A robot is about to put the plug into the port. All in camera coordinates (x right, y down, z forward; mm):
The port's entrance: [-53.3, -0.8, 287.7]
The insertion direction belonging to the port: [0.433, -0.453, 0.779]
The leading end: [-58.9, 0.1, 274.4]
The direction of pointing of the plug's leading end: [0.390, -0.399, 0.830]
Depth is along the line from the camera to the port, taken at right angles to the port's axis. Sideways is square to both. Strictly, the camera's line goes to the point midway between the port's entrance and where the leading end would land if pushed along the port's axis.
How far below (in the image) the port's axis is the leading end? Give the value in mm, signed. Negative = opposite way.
-4.2
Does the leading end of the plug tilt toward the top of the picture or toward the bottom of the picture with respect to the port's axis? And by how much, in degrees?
down, 1.3°
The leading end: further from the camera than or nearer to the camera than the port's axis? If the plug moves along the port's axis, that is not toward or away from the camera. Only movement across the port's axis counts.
nearer
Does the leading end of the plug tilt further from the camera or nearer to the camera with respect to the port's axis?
further
